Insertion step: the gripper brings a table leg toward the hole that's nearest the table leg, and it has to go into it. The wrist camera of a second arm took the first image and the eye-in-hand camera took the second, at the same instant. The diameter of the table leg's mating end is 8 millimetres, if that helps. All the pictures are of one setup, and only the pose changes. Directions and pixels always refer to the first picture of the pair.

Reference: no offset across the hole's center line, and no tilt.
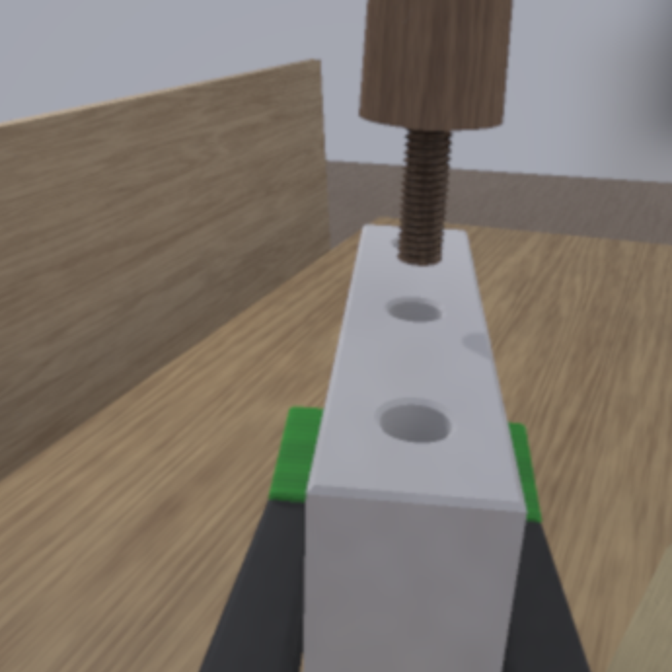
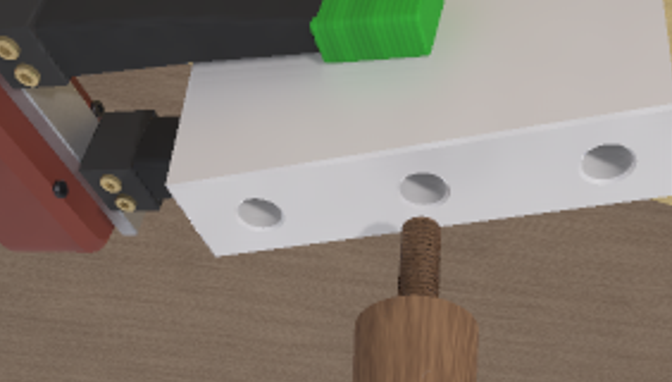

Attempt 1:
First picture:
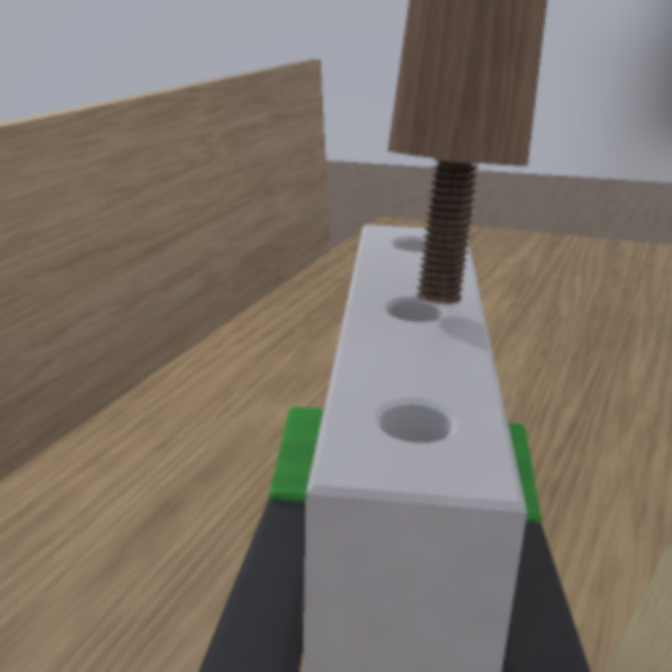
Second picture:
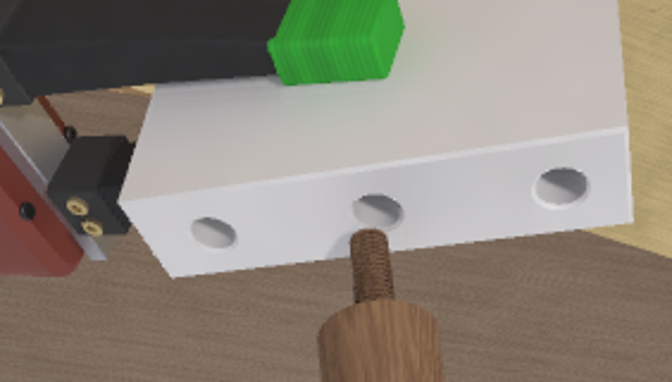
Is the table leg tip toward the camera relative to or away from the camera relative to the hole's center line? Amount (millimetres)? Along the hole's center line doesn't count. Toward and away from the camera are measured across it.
toward, 2.2 mm

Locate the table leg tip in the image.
(438, 299)

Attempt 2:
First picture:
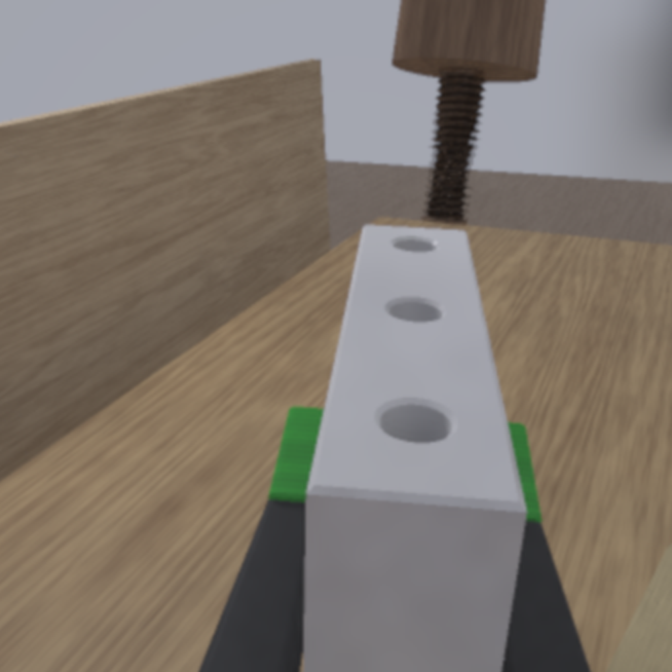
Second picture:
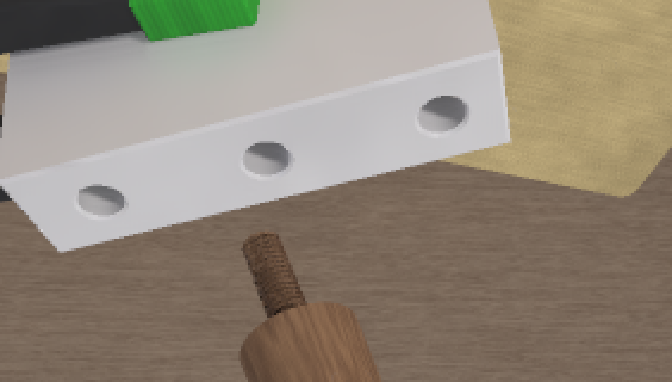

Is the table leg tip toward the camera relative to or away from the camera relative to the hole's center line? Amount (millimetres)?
toward, 3.3 mm

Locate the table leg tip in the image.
(443, 222)

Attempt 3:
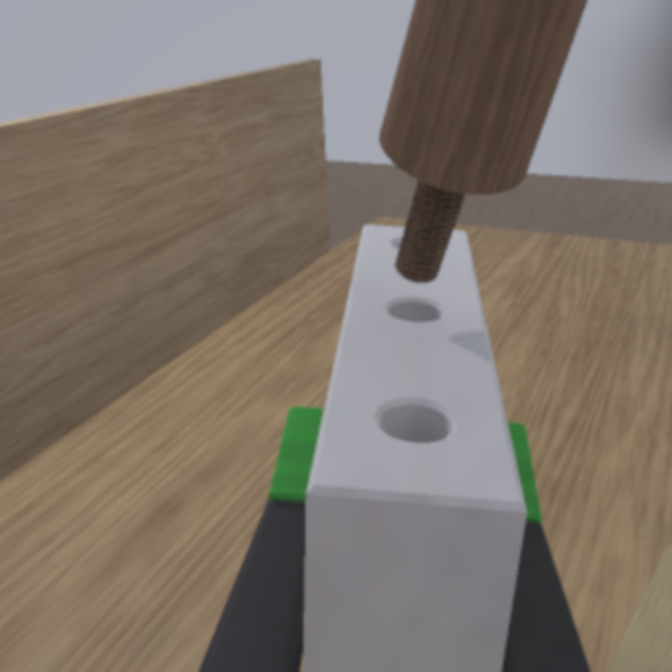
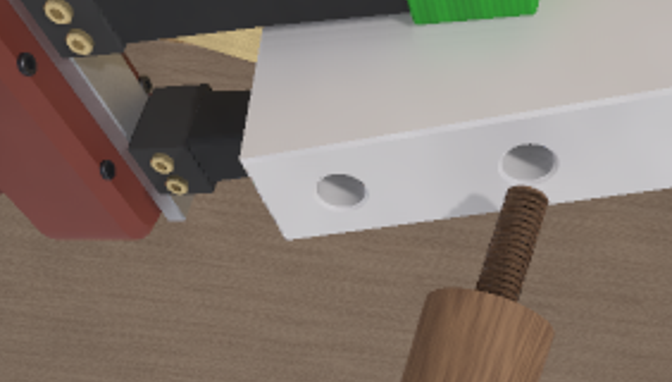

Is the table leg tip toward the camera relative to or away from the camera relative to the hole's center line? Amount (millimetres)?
toward, 0.1 mm

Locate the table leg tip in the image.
(416, 269)
